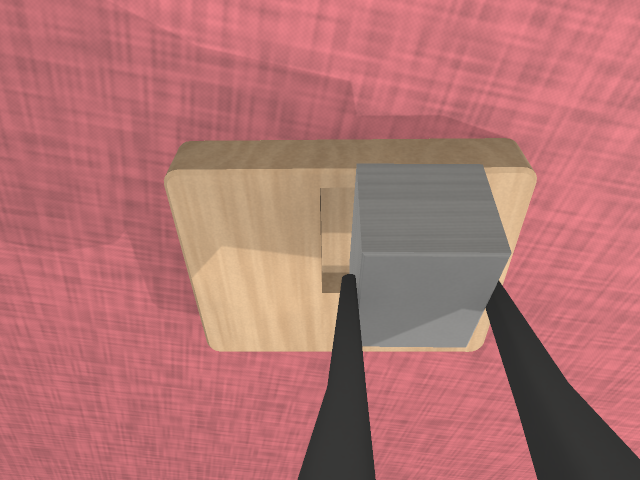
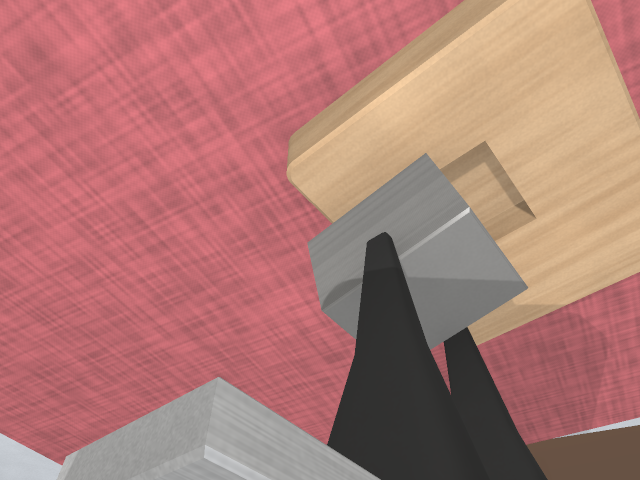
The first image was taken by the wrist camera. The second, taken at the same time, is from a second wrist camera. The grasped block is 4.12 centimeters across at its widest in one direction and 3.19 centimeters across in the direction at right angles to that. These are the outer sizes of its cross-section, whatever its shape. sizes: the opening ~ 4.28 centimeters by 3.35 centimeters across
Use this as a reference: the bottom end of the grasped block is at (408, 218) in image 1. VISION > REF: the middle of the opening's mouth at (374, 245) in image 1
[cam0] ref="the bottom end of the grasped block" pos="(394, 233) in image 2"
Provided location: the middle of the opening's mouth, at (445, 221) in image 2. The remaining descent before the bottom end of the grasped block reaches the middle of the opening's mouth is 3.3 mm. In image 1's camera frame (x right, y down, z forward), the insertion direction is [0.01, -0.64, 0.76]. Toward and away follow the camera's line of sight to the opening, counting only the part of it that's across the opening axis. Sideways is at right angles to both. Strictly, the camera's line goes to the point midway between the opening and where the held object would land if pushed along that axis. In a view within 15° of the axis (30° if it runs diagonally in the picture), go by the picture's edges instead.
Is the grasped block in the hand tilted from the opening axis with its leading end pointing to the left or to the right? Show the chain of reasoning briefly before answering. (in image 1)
Leading end at (408, 218)
30 mm back along its center line: (421, 306)
If it were straight, that would be at (424, 294)
The difference has a component of 3.9 px to the left
At about 4.2 px/mm, that's 3.9 / 4.2 = 0.9 mm
Its rear end leans asin(0.9 / 30) = 2° that way, so its leading end points to the right
Answer: Right
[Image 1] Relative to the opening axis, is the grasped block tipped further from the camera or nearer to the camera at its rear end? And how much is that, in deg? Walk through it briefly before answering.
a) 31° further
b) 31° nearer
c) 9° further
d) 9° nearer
If it were straight, the grasped block would be seen about 38° from end-on
It's seen about 47° from end-on
Its rear end leans 47 - 38 = 9° further from the camera, so its leading end points nearer to the camera
Answer: c
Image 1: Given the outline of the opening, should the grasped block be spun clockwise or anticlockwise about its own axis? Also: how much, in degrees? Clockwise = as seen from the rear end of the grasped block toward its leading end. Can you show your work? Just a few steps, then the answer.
Across its leading end, its midline runs from (354, 217) to (461, 218)
Matched to the opening, that would run from (354, 218) to (461, 217)
So it's rolled about 1° clockwise
Answer: Anticlockwise, 1°
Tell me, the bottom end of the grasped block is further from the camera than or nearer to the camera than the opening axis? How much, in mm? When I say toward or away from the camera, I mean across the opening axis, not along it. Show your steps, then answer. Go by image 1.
Image 1: leading end at (408, 218), opening at (374, 245)
Image 2: leading end at (394, 233), opening at (445, 221)
Let g be the gap along the axis, d the offset away from image 1's camera, and s the offset to the right in image 1
s ≈ 10.9 mm
In image 1 it looks -6.7 mm out along the axis: 0.66 g + 0.75 d - 0.04 s = -6.7
In image 2 it looks -1.6 mm out along the axis: 0.65 g - 0.33 d - 0.69 s = -1.6
Solving: g = 3.4 mm, d = -11.3 mm
Answer: Nearer, 11.3 mm
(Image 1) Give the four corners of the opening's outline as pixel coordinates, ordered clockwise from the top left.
(319, 187), (439, 187), (420, 292), (321, 292)
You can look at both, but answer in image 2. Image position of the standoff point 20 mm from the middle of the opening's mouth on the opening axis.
(462, 266)
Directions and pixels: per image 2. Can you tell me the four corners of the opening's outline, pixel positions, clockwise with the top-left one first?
(354, 223), (485, 140), (536, 218), (414, 284)
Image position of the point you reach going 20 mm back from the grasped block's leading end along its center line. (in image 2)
(415, 274)
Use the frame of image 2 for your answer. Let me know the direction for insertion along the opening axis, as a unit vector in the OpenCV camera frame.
[-0.02, -0.64, 0.77]
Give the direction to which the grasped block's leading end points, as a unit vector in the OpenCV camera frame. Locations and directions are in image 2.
[-0.14, -0.55, 0.82]
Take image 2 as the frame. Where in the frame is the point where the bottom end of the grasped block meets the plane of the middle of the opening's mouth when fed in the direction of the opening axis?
(393, 226)
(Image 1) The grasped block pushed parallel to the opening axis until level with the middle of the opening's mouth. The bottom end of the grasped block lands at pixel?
(406, 211)
